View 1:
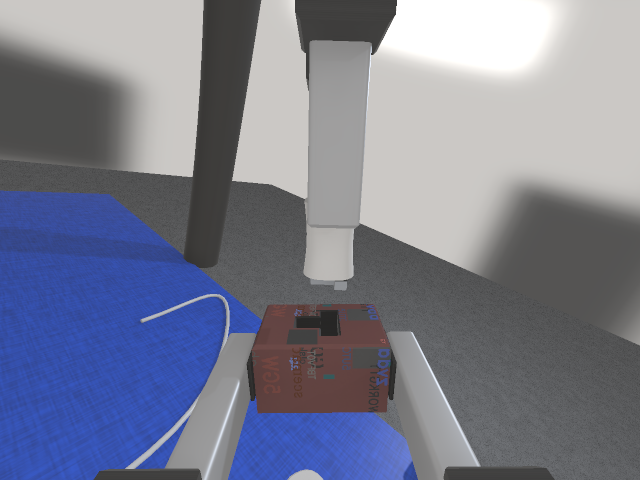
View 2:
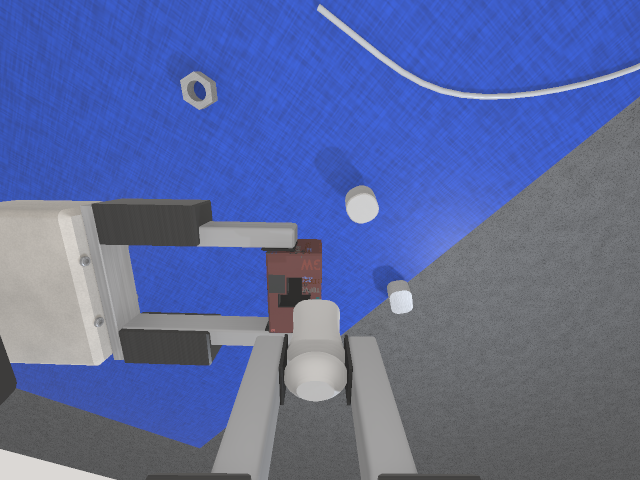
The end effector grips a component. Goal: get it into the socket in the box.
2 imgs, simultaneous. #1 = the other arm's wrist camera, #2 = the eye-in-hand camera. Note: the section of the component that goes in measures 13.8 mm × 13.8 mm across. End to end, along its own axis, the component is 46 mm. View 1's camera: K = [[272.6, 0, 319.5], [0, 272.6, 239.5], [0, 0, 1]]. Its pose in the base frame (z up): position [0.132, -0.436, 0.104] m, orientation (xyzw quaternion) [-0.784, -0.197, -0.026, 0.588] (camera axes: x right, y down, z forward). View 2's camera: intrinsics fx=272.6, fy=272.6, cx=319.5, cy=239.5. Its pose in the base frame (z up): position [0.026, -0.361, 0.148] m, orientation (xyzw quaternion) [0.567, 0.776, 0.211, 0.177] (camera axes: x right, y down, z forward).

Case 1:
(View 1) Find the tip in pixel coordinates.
[327, 282]
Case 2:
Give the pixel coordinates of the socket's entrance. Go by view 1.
[316, 321]
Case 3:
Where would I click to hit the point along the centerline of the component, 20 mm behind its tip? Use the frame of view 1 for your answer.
[329, 233]
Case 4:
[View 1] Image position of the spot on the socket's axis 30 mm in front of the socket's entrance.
[315, 244]
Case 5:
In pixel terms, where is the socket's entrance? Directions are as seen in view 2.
[294, 292]
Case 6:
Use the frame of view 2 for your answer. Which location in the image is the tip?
[316, 311]
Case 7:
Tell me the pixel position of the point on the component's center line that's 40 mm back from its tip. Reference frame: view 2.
[315, 377]
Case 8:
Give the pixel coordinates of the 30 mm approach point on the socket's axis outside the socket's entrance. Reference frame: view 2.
[287, 326]
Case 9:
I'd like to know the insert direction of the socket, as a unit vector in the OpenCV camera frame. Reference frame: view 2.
[-0.01, -0.27, 0.96]
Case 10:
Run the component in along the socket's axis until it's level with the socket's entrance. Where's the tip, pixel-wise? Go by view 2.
[316, 300]
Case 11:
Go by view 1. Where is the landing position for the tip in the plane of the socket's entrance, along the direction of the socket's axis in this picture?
[327, 305]
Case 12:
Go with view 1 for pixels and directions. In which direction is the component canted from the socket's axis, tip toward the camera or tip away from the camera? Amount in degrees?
away, 0.1°
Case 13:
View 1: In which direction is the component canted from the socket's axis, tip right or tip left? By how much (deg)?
left, 2.3°
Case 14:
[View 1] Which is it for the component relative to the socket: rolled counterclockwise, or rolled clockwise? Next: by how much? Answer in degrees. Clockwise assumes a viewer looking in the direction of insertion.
0.0°
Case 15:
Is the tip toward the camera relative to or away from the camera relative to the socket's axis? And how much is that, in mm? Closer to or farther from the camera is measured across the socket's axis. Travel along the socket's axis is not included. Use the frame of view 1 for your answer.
away, 11.5 mm
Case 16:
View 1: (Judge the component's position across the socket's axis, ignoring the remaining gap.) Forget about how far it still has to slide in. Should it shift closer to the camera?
Yes
